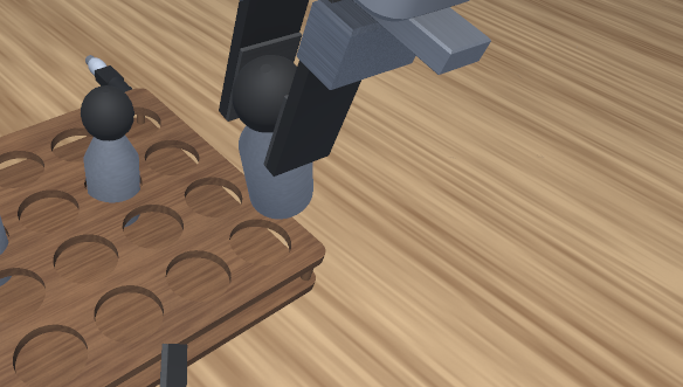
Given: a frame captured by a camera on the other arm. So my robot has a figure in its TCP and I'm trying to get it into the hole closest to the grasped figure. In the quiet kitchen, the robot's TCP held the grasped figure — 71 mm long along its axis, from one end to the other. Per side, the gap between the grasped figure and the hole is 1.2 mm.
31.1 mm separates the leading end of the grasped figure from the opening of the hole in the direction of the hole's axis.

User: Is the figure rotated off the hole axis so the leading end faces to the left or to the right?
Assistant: right
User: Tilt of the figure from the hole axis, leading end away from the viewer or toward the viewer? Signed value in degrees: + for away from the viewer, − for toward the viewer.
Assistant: +19
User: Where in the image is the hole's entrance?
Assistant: [260, 241]
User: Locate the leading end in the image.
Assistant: [280, 191]
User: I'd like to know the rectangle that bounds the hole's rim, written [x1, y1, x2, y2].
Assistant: [229, 219, 291, 265]
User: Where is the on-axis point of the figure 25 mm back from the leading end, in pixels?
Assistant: [276, 156]
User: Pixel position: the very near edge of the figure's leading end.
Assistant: [276, 218]
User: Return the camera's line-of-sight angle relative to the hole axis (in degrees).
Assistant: 43
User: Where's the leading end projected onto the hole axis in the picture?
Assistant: [271, 190]
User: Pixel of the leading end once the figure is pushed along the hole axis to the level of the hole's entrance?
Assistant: [269, 242]
